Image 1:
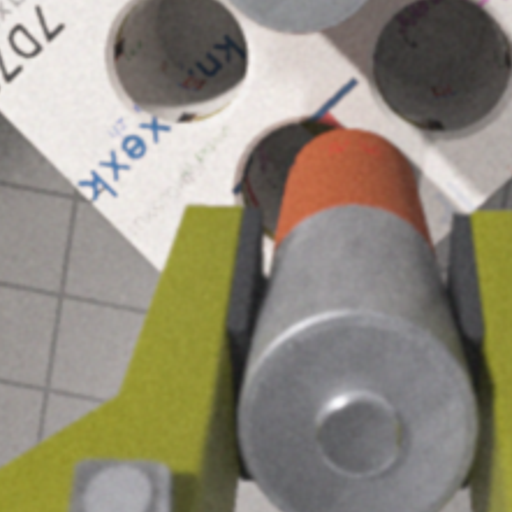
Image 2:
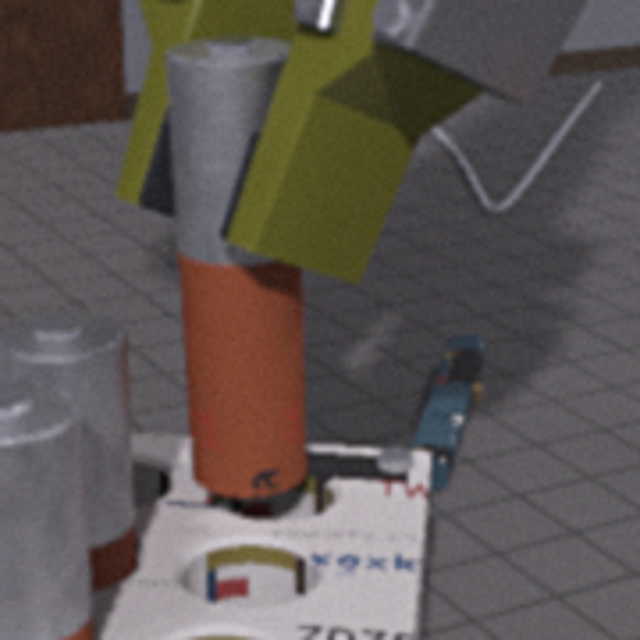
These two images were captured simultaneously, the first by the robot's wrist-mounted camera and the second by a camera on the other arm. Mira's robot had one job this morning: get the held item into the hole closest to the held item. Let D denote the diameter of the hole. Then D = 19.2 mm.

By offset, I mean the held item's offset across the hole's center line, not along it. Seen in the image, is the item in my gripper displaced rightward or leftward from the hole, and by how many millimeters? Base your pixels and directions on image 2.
Leftward, 3.8 mm
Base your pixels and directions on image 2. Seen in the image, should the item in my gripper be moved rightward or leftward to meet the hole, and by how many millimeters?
Rightward, 3.8 mm
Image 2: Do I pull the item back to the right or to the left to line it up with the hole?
right
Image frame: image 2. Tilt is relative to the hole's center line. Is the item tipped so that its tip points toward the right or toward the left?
Its tip points toward the right.
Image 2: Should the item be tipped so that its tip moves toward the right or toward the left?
Its tip should move toward the left.
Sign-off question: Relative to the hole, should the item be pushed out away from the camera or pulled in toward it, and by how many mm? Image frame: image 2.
In toward the camera, 4.9 mm
